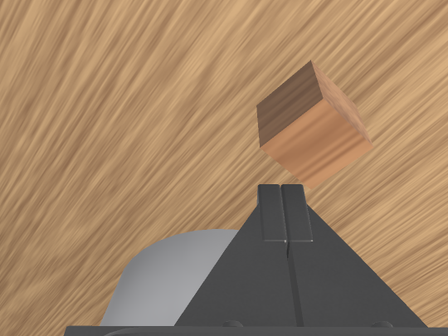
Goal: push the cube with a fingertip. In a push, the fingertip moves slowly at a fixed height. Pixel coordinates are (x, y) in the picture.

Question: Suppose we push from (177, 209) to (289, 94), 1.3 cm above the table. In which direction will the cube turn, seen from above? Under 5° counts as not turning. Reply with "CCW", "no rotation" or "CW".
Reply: CW
